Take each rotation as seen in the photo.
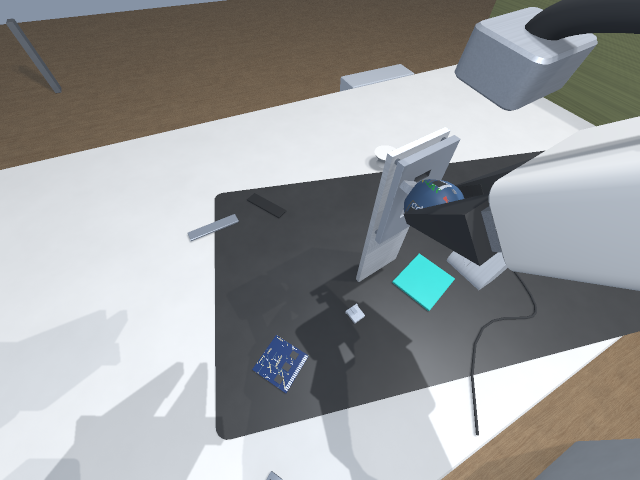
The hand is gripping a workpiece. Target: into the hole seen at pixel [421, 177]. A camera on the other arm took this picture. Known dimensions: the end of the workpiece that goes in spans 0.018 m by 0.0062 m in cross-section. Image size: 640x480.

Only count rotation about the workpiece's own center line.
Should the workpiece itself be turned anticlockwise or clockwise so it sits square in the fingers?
Anticlockwise
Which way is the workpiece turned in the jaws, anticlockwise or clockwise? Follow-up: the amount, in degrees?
28° clockwise
